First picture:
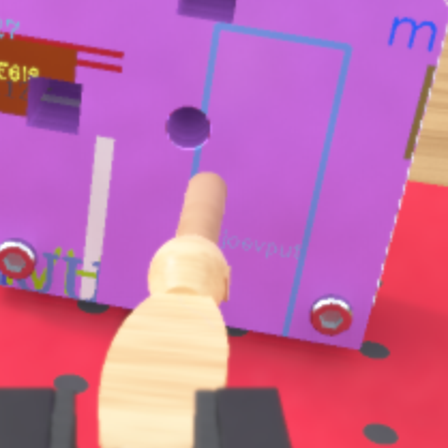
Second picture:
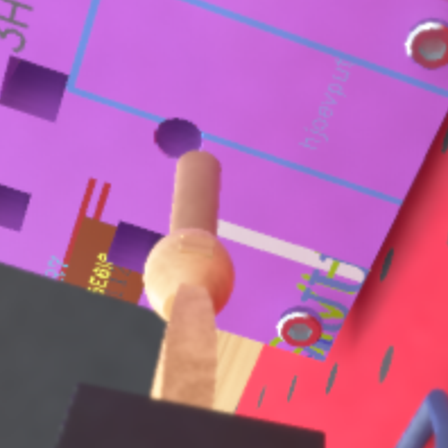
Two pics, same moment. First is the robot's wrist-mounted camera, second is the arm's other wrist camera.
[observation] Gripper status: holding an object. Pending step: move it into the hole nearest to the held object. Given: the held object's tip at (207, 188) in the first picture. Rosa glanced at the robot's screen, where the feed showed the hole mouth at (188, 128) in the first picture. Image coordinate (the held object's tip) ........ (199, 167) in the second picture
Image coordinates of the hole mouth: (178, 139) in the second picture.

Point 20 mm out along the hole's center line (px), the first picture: (169, 189)
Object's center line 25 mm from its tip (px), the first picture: (184, 297)
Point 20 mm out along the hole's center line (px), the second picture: (152, 228)
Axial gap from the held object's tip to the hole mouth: 11.5 mm
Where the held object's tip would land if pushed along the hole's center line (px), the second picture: (211, 119)
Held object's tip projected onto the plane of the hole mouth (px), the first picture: (216, 154)

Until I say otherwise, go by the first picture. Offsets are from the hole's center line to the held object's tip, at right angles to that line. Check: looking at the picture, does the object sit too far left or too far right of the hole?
Too far right

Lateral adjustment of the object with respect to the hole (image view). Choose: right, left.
Left

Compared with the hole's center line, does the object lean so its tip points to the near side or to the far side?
Near side

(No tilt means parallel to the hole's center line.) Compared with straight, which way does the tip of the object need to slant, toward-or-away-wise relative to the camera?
Away from the camera

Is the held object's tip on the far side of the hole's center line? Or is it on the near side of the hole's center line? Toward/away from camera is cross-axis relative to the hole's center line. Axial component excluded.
Far side

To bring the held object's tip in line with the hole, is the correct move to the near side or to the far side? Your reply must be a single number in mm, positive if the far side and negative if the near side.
-2.6
